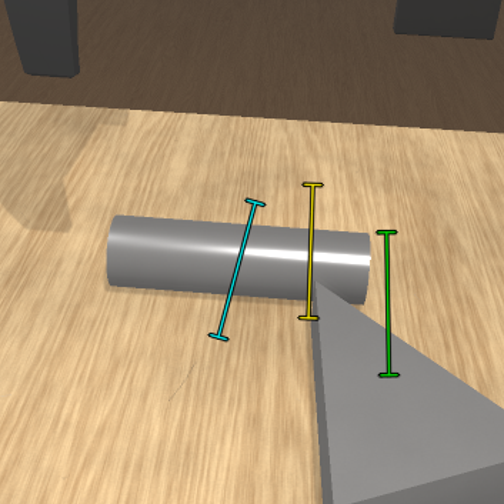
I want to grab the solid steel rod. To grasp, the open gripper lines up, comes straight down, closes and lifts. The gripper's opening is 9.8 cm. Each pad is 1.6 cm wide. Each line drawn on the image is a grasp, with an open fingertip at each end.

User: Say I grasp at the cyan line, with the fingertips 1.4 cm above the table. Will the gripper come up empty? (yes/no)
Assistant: no
